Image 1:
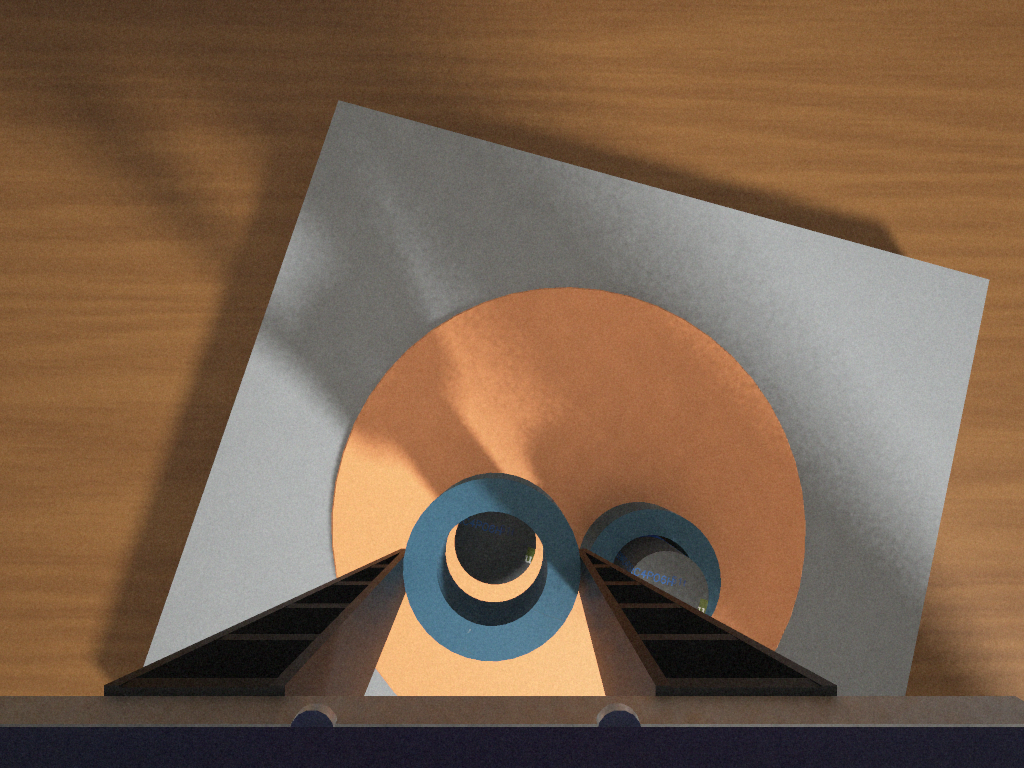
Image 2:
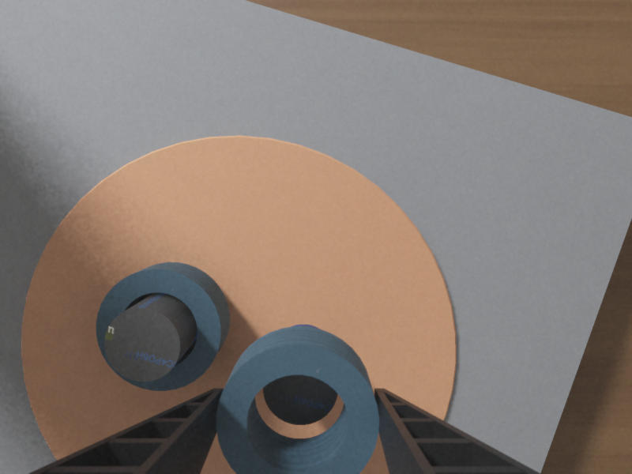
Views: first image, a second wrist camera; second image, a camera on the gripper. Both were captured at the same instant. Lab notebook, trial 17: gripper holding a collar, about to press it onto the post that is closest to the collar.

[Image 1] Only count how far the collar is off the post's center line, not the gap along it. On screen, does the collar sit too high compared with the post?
No
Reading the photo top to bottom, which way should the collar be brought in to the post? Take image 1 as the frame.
Toward the top
